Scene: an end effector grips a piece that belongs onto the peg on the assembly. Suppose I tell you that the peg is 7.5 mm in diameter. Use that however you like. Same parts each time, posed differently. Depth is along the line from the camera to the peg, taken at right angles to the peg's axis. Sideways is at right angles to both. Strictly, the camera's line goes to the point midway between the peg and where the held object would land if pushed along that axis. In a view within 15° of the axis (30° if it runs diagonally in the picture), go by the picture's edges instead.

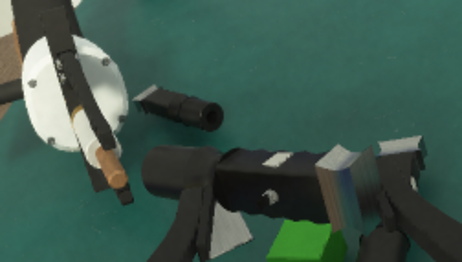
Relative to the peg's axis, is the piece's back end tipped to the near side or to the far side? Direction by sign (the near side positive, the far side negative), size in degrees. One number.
+3
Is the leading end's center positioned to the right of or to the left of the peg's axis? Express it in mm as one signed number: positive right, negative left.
+15
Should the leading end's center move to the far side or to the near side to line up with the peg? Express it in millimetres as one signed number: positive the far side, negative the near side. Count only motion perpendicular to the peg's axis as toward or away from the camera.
+8
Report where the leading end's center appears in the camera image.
[162, 170]
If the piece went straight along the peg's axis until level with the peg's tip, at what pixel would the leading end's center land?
[143, 144]

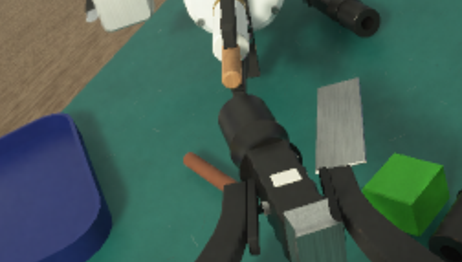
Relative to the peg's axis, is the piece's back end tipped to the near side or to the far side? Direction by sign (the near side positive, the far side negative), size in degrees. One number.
+6
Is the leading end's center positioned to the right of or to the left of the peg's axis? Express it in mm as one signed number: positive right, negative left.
+3
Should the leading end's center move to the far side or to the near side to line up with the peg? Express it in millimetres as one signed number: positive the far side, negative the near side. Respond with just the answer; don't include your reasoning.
-3
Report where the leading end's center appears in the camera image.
[243, 117]
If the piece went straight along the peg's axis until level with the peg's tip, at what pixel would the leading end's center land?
[241, 87]

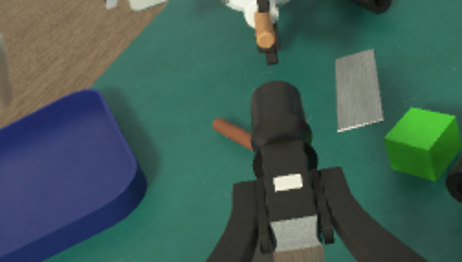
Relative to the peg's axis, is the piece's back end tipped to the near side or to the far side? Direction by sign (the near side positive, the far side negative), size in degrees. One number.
0
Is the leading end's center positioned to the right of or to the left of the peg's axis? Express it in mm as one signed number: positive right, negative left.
0
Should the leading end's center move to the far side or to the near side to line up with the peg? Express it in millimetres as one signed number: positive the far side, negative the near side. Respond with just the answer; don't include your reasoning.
0
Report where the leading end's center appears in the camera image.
[275, 102]
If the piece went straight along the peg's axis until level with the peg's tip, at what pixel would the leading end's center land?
[266, 41]

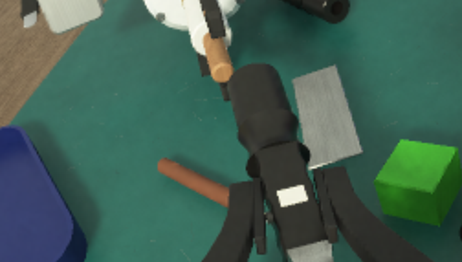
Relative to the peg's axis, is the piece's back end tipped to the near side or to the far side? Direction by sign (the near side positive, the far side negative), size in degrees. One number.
-14
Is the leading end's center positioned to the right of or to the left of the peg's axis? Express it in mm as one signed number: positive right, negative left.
+8
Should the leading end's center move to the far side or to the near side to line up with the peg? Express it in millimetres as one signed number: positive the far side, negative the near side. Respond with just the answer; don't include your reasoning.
-5
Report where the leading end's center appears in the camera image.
[253, 82]
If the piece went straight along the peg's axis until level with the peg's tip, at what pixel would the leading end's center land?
[251, 77]

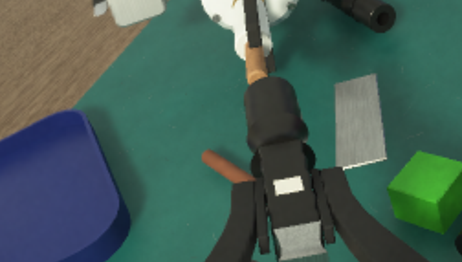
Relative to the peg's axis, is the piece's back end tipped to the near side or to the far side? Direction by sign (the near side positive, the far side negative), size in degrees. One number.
-2
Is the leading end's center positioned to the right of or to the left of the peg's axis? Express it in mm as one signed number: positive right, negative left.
+3
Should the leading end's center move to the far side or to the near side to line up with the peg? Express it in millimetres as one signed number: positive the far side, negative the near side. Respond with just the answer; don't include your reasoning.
+4
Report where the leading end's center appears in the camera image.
[269, 97]
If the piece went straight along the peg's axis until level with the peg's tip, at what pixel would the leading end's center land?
[265, 70]

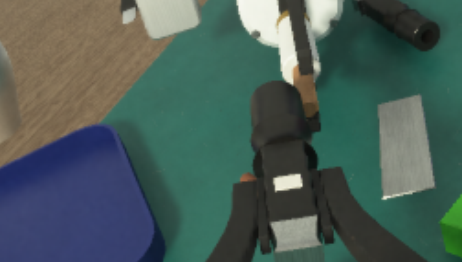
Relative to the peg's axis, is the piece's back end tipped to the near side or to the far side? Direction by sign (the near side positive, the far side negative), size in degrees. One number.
+1
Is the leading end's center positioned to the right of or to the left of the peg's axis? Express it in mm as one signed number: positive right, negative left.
-11
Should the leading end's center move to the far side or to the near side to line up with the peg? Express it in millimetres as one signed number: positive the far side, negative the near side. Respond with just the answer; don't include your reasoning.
+6
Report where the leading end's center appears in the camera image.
[275, 102]
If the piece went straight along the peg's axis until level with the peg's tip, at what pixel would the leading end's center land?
[275, 99]

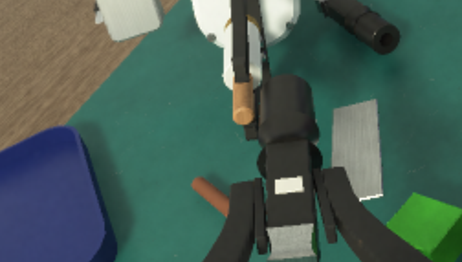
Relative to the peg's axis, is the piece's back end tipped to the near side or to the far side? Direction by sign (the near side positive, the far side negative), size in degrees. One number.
-2
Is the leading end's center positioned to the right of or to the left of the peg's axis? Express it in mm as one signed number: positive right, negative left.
+15
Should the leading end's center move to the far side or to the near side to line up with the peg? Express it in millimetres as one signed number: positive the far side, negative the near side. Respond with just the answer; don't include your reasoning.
+8
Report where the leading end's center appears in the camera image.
[286, 95]
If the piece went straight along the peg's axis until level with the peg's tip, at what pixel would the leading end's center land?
[286, 94]

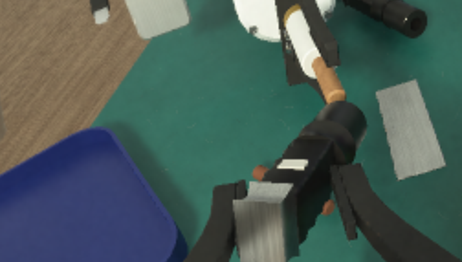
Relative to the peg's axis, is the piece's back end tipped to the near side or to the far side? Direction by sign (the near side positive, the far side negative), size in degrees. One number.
+26
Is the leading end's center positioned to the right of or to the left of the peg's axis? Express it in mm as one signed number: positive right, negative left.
-2
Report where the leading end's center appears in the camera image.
[342, 124]
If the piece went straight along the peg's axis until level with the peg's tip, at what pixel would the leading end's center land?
[331, 101]
